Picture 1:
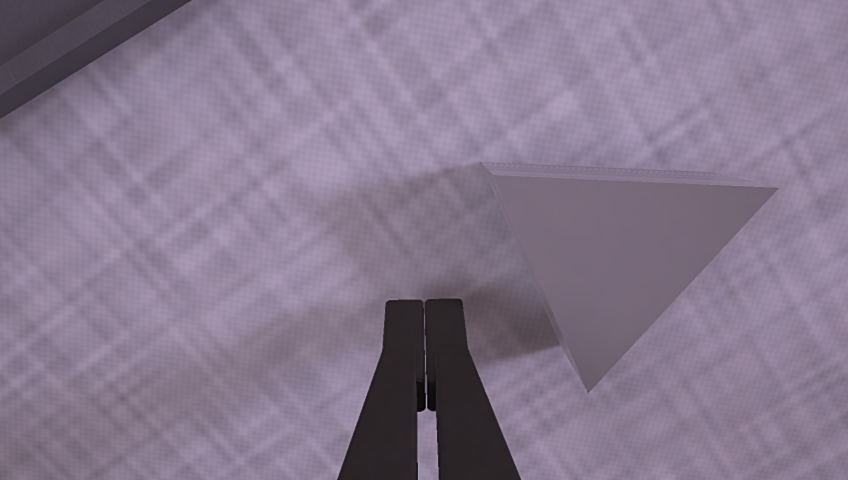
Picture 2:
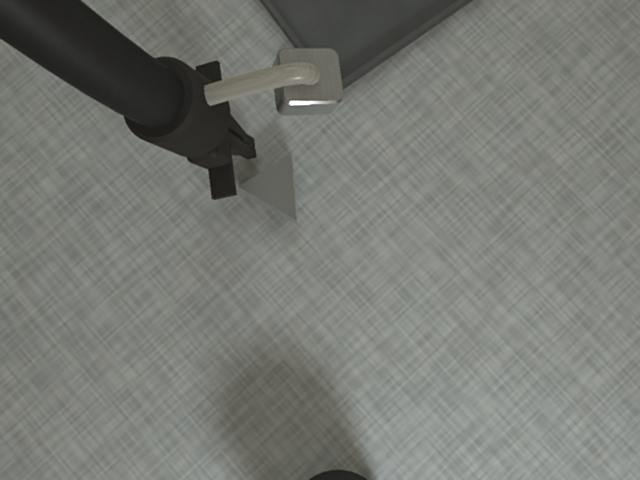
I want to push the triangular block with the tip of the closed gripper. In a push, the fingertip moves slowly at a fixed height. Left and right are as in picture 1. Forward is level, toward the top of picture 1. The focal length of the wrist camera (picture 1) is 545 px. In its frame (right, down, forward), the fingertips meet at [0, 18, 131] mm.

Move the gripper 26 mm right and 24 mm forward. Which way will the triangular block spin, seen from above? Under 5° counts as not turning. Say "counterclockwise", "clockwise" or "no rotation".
clockwise
